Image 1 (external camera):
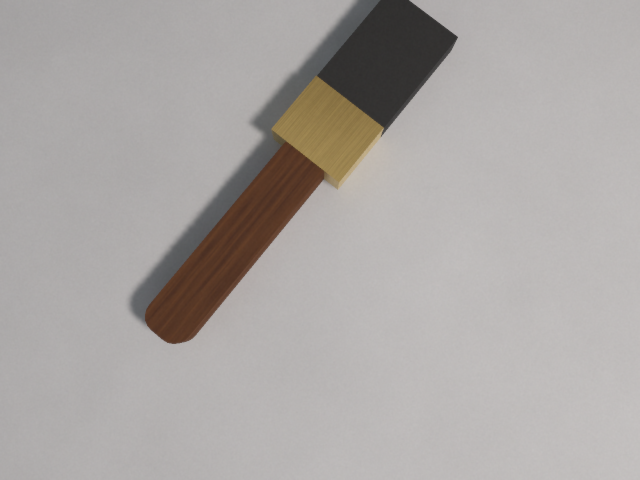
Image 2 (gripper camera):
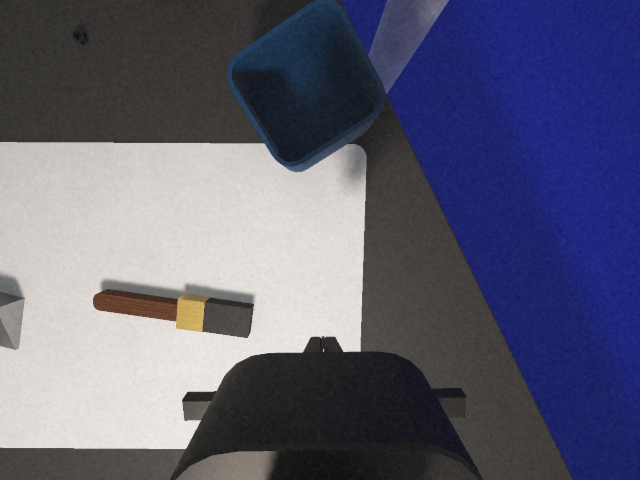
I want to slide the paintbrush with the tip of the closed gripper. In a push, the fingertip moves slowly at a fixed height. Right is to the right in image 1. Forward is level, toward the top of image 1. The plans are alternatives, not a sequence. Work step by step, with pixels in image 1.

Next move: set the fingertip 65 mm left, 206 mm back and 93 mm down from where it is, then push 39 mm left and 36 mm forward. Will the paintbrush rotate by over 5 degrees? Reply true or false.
Center of mass: (309, 155)
Path: (268, 357) to (162, 257)
Looking along the push, its line passes 64 mm left of the center of mass.
Pushing on the left turns it clockwise.
Answer: true

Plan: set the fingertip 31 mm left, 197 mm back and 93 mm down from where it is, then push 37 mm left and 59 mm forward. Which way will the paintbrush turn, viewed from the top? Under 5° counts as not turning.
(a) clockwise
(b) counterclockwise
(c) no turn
Center of mass: (309, 155)
Path: (363, 333) to (260, 172)
Looking along the push, its line passes 19 mm left of the center of mass.
Pushing on the left turns it clockwise.
Answer: a

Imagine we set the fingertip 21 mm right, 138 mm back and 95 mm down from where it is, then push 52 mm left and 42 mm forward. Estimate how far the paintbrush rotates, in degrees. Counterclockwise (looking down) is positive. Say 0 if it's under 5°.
Center of mass: (309, 155)
Path: (500, 172) to (359, 64)
Looking along the push, its line passes 40 mm right of the center of mass.
Pushing on the right turns it counterclockwise.
Answer: 18
